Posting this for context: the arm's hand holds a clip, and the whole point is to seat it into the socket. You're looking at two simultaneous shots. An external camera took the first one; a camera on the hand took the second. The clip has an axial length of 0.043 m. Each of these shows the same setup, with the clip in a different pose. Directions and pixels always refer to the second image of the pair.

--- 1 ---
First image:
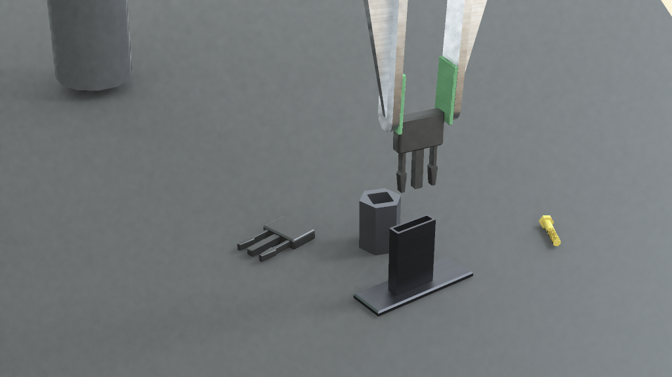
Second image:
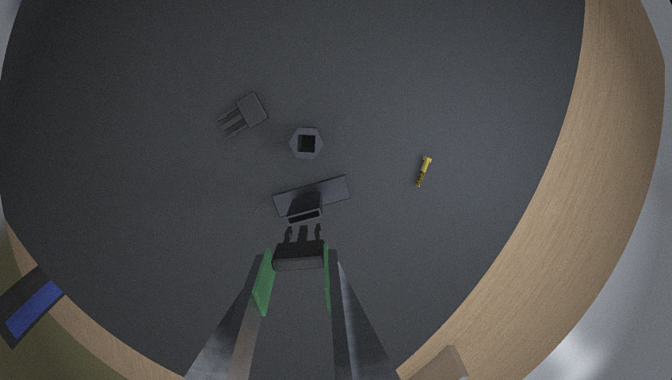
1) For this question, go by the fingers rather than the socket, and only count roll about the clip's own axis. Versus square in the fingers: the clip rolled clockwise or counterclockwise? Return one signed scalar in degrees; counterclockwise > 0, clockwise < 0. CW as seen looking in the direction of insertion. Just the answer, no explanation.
1

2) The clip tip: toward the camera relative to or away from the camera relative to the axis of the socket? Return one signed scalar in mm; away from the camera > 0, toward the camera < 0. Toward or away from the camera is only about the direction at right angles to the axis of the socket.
-2

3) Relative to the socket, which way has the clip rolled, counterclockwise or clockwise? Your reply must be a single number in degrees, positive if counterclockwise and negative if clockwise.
-10

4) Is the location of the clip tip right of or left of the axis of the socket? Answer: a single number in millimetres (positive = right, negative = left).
2

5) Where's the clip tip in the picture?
(304, 227)

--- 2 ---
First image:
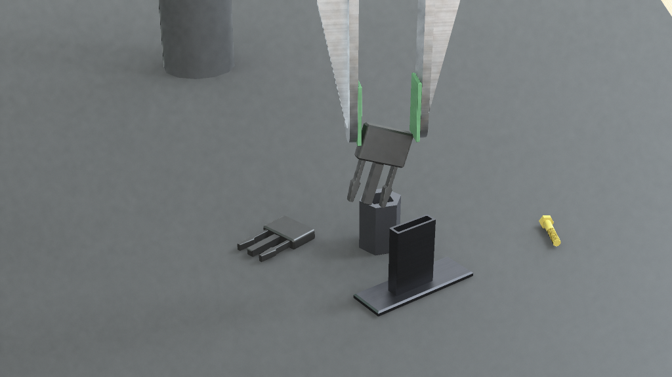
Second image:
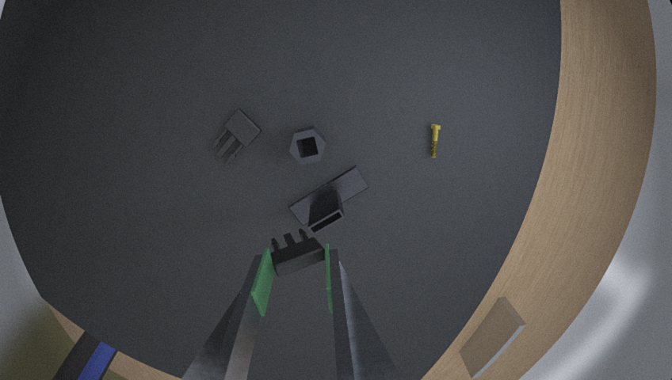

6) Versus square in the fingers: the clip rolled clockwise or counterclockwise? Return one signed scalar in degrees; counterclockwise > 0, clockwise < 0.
9

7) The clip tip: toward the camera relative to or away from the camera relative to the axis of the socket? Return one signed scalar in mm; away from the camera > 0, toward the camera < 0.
6

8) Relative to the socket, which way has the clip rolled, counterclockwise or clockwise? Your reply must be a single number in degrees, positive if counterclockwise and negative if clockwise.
-19

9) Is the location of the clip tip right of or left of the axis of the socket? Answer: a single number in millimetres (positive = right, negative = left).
-26

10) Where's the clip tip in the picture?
(287, 236)

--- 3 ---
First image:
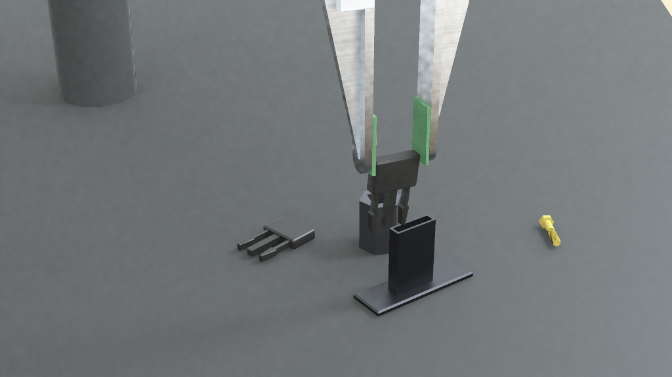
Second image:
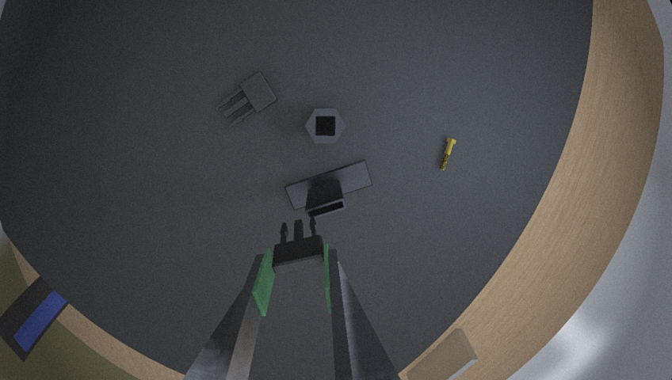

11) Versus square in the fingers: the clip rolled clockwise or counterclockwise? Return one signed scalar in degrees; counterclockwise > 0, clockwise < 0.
7

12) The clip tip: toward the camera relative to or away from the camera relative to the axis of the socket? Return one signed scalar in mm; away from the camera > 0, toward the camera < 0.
8

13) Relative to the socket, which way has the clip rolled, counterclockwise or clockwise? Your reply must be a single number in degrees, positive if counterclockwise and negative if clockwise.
-6

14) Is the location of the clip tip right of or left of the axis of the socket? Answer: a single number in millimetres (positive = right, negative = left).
-17

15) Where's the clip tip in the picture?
(298, 222)

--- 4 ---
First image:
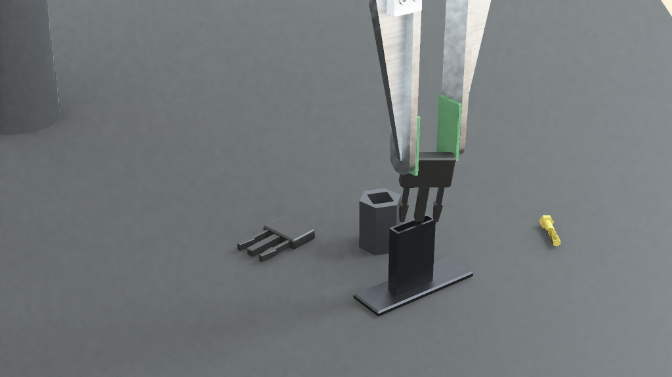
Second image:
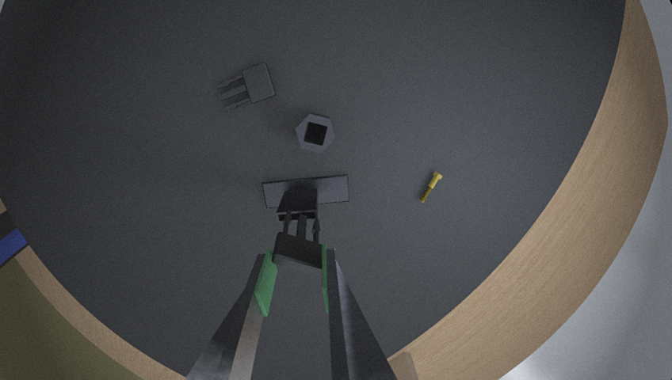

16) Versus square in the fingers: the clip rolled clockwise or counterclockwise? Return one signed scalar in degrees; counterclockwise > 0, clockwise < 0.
-29

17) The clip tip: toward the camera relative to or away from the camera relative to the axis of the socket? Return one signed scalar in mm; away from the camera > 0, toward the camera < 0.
-1

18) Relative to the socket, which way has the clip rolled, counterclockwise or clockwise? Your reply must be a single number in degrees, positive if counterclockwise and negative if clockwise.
-28

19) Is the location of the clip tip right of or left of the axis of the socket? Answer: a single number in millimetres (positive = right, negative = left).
4

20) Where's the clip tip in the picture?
(302, 217)

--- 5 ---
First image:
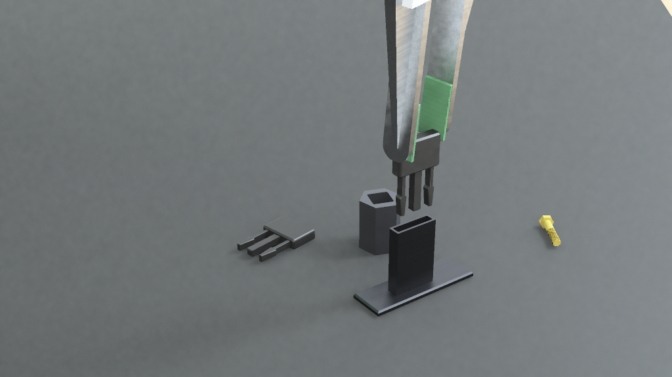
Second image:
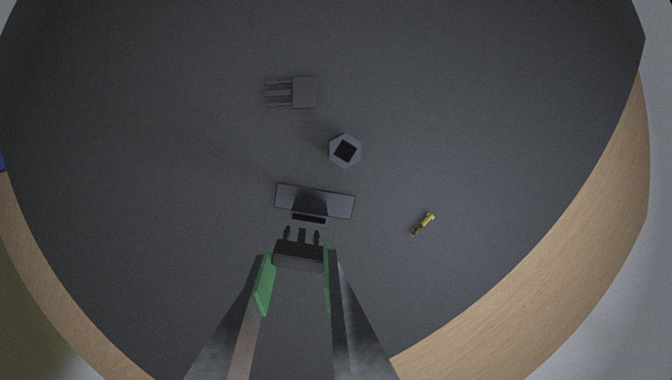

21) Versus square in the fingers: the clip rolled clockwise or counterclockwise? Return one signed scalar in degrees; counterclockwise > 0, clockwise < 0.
-17

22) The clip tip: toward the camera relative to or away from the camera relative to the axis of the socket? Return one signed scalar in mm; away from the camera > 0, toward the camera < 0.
5

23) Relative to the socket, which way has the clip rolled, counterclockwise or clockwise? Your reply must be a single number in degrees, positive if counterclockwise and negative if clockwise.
0

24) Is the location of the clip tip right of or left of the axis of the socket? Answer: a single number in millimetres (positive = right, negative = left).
-4

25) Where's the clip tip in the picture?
(302, 230)

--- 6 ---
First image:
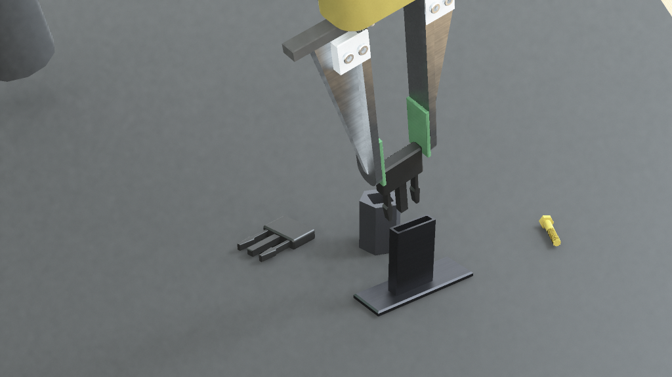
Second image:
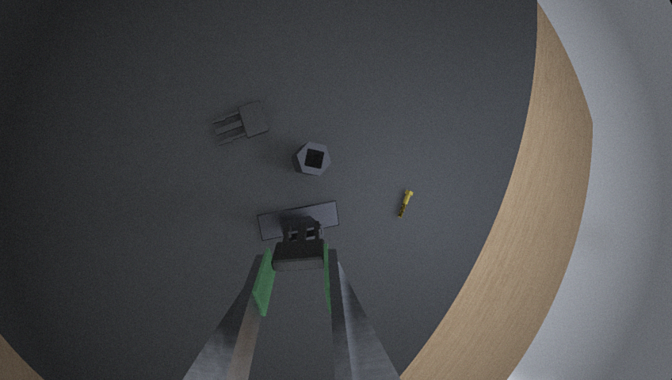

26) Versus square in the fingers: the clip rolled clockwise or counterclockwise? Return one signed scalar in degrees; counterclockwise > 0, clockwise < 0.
0

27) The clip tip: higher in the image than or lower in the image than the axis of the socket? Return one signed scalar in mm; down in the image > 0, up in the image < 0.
-8

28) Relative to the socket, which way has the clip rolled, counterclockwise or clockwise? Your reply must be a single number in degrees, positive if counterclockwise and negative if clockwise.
0

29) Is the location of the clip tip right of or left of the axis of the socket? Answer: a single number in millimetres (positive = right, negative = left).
-2

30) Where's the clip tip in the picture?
(303, 225)
